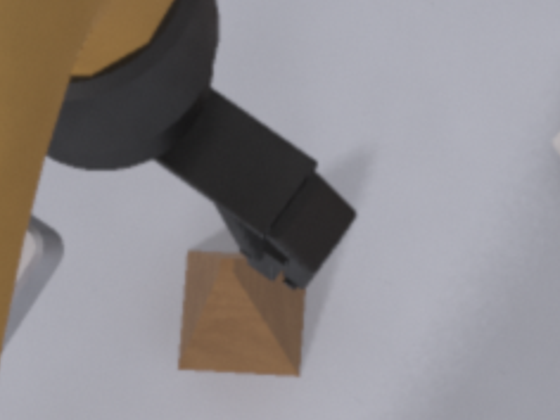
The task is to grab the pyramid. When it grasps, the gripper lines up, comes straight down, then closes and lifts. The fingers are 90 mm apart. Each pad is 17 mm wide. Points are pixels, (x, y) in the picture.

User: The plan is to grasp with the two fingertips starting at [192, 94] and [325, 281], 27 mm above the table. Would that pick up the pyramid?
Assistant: No.
